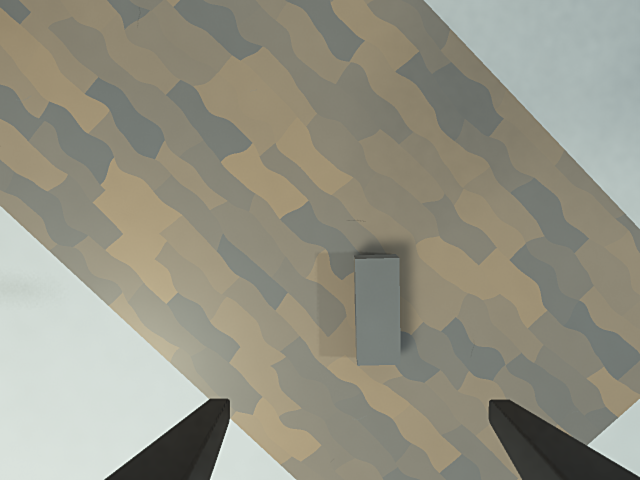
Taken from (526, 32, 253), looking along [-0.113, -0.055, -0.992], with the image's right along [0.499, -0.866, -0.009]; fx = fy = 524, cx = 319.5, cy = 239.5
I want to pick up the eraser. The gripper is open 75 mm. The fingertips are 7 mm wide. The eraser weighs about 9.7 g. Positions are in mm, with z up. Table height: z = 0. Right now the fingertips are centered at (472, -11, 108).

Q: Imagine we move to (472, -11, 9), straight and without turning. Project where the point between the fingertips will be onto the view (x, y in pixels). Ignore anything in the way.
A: (345, 316)

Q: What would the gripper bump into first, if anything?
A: Nothing
